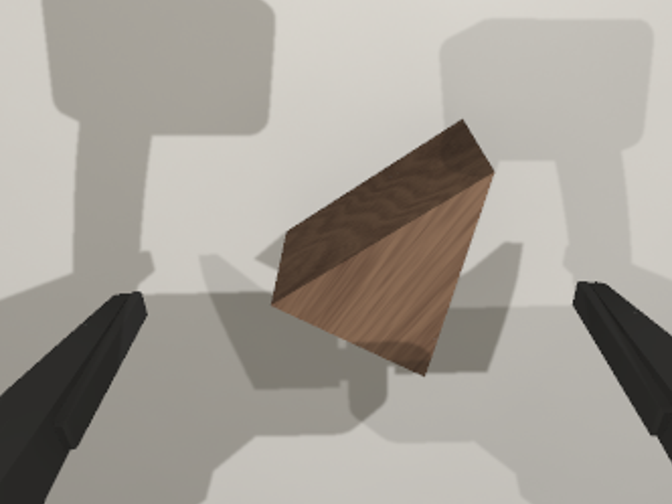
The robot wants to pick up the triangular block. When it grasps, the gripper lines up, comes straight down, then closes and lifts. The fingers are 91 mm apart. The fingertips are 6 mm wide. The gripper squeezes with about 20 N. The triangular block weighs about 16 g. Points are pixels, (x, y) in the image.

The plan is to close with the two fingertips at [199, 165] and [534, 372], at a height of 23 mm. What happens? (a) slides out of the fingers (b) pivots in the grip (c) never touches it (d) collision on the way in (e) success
e
